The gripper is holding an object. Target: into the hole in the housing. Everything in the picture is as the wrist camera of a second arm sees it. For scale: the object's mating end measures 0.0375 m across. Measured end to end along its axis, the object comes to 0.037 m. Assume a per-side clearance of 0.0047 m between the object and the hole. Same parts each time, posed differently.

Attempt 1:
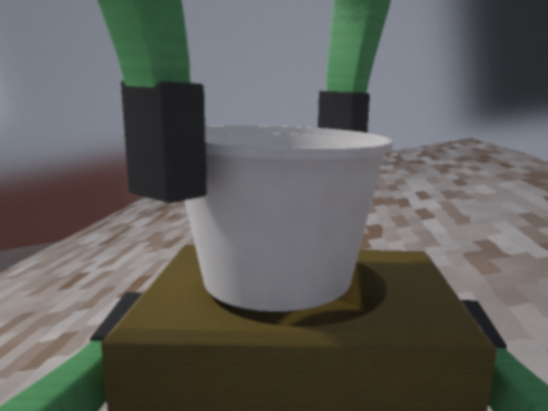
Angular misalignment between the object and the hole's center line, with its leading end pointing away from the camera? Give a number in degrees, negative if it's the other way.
0
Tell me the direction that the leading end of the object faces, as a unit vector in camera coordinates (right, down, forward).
[-0.05, 0.97, 0.26]
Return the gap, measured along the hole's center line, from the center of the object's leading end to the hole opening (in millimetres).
2.3 mm

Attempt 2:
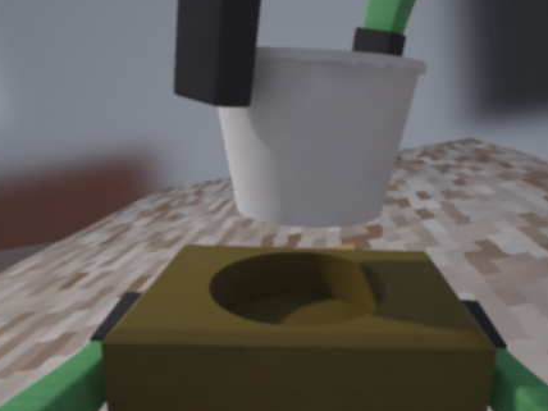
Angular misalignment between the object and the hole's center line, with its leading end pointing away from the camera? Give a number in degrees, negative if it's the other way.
0
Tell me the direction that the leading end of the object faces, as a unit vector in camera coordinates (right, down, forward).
[-0.05, 0.97, 0.25]
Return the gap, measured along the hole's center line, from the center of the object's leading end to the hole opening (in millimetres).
20.0 mm

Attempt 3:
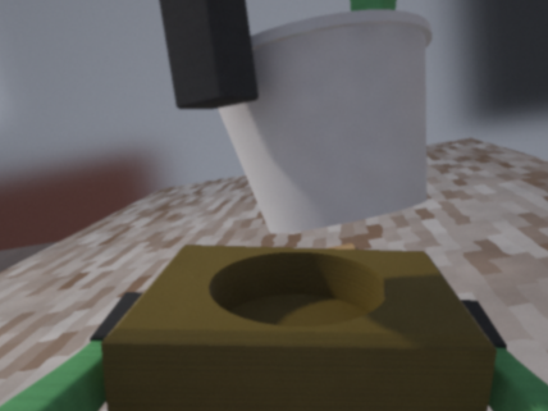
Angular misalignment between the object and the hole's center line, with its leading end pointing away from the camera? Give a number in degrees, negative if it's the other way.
-11
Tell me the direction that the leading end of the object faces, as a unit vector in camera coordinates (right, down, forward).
[0.21, 0.98, 0.07]
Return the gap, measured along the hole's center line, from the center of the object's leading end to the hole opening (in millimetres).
21.5 mm

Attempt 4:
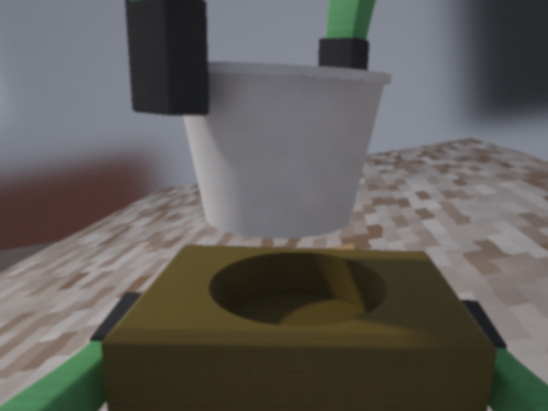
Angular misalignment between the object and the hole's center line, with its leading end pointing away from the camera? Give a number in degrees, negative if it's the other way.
0
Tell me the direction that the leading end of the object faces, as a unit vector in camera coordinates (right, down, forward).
[-0.05, 0.97, 0.26]
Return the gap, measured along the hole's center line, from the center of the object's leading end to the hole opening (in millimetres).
17.2 mm
